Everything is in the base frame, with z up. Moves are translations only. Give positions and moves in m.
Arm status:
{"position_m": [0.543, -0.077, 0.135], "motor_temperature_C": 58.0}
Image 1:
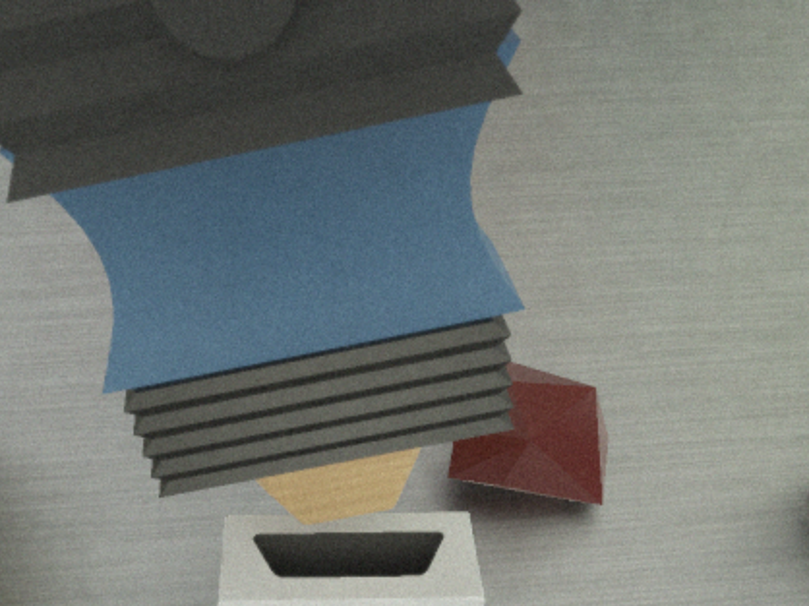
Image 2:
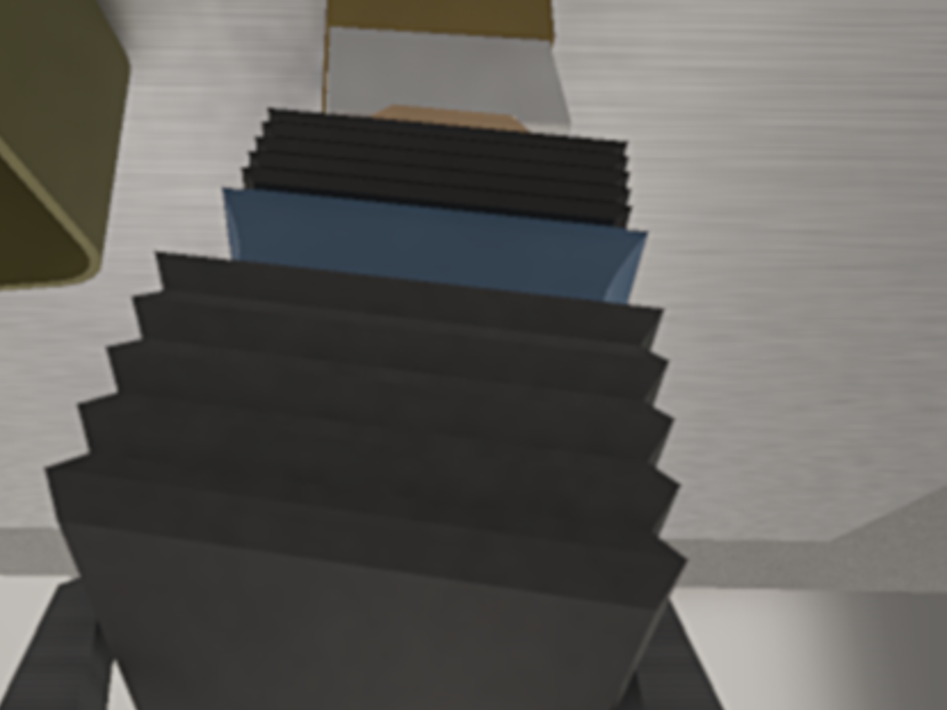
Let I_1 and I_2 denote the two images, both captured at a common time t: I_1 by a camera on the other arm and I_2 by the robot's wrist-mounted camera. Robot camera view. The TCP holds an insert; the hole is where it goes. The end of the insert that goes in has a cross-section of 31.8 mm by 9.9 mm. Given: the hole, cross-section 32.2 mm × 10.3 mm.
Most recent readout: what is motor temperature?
58.0 C
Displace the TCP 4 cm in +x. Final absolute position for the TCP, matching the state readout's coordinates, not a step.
[0.583, -0.077, 0.135]
